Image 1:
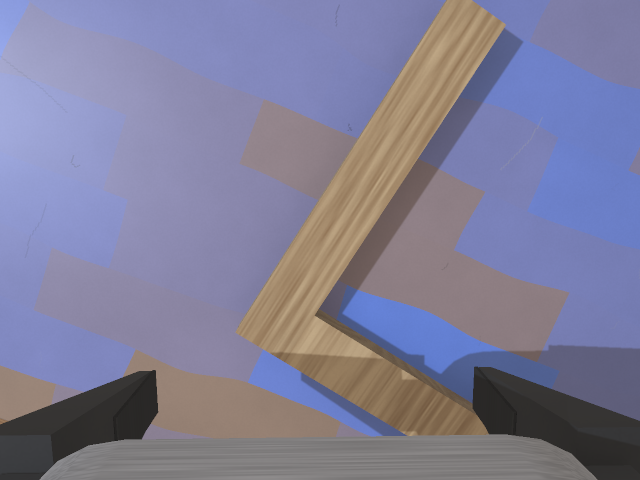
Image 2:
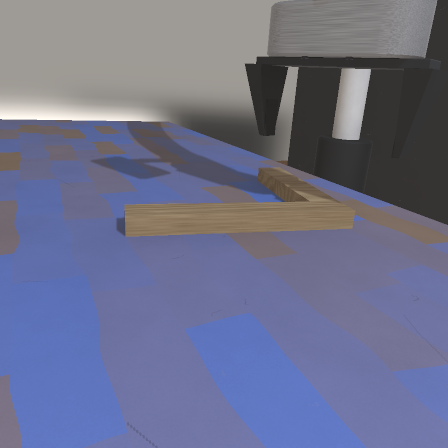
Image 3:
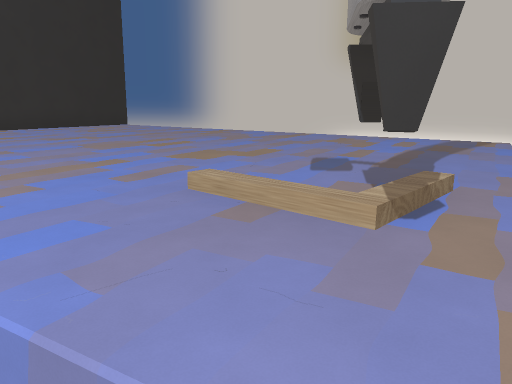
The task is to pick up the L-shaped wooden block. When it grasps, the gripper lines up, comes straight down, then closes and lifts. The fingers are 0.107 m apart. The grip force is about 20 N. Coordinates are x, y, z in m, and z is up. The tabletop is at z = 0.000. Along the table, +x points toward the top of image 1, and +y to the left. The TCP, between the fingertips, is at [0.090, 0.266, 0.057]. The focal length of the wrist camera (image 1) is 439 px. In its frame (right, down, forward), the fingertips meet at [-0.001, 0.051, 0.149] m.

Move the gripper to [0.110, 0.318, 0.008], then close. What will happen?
A finger hits the L-shaped wooden block on the way in.

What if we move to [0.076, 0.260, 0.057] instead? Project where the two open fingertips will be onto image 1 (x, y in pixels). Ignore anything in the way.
[175, 430] and [486, 426]

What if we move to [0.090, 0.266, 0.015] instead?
[192, 343] and [438, 341]

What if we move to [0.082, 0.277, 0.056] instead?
[126, 410] and [438, 406]

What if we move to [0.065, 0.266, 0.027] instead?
[186, 413] and [444, 409]

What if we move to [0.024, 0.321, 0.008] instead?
[83, 474] and [311, 470]

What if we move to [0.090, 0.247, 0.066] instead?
[204, 404] and [539, 400]
